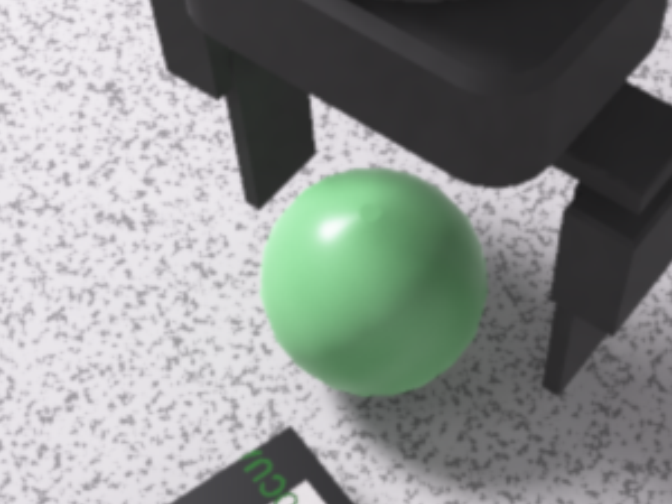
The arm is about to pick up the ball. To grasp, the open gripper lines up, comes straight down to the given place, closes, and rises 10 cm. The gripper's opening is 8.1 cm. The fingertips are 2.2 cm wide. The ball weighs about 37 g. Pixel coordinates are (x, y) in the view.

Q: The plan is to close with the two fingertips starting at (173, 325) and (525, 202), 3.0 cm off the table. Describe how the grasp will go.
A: It's held firmly, and lifts cleanly.
